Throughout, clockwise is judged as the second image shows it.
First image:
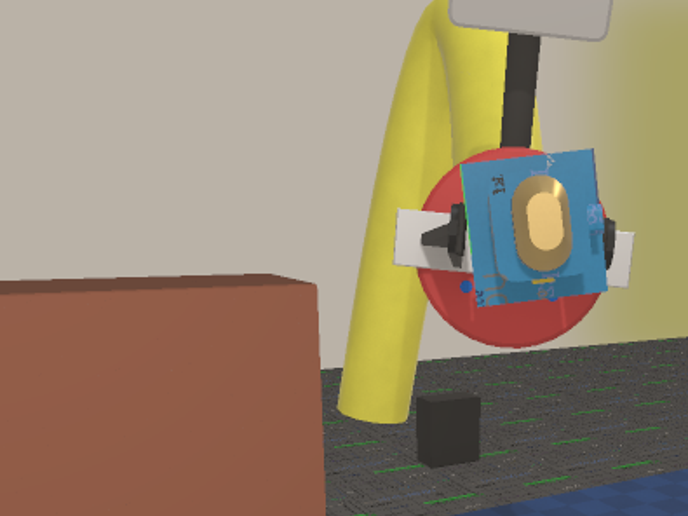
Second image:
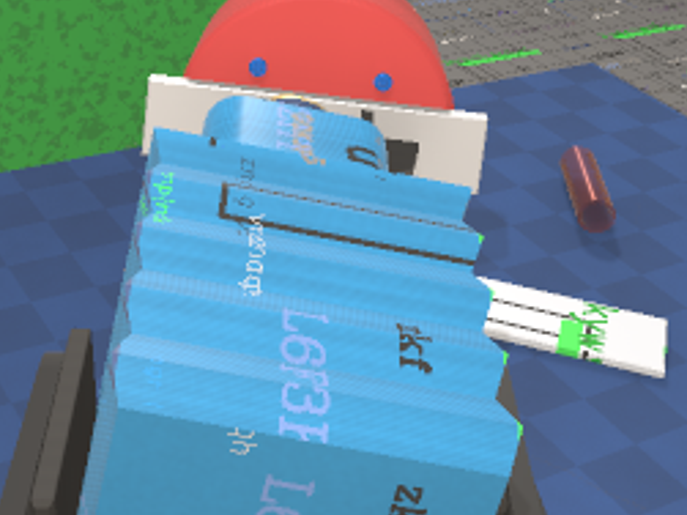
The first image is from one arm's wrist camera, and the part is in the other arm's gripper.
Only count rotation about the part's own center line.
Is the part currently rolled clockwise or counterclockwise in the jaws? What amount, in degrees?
Clockwise, 12°
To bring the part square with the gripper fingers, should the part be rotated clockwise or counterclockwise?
Counterclockwise
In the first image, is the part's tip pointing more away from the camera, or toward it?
Toward
